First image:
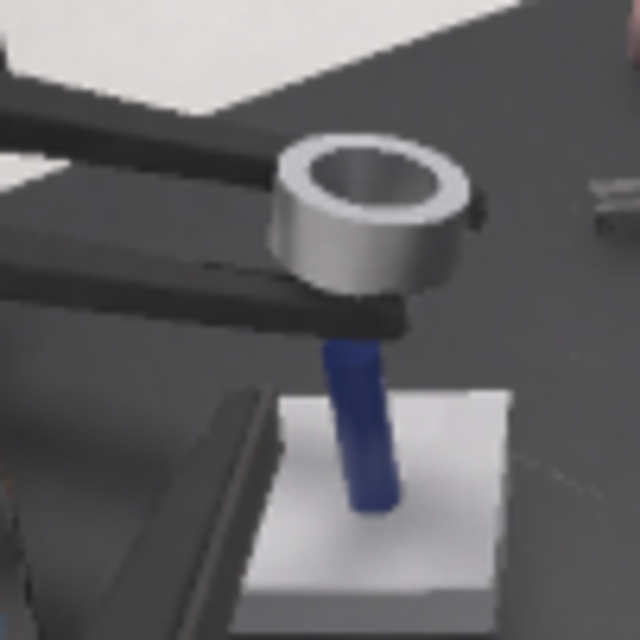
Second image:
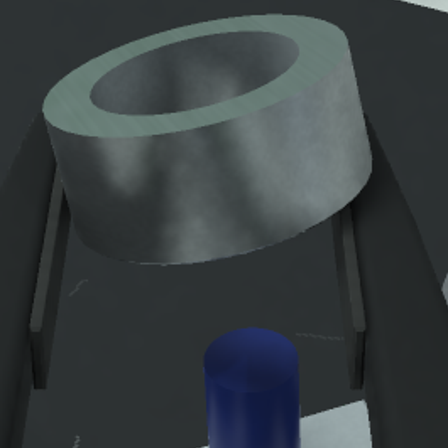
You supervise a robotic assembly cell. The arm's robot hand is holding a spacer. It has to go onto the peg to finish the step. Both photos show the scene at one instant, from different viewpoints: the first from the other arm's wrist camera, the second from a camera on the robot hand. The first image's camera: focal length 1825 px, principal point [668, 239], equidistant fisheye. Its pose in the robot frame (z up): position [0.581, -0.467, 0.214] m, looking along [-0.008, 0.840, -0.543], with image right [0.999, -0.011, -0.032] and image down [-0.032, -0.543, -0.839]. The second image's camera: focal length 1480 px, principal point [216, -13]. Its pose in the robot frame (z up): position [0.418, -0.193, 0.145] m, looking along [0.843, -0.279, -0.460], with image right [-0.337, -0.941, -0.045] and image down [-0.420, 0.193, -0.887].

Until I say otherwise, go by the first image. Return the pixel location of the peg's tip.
[350, 348]

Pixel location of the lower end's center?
[363, 250]

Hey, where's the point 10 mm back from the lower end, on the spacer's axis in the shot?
[372, 193]

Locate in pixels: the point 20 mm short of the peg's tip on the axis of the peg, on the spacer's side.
[334, 243]

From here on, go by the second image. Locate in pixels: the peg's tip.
[250, 359]

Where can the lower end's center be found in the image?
[223, 190]

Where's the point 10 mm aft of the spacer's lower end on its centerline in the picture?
[200, 97]

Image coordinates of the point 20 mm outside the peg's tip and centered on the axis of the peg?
[243, 198]

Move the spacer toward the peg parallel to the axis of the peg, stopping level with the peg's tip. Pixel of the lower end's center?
[230, 334]

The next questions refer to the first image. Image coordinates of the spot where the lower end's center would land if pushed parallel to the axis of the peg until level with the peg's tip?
[377, 345]

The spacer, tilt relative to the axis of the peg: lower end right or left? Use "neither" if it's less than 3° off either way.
Left

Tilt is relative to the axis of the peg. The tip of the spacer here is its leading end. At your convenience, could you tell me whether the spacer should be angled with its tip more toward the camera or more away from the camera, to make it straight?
Away

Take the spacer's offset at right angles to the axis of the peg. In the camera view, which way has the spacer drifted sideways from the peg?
To the right

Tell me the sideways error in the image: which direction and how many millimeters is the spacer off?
Right, 4 mm

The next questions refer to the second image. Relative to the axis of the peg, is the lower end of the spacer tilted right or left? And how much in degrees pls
Right, 10°

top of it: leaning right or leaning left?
left
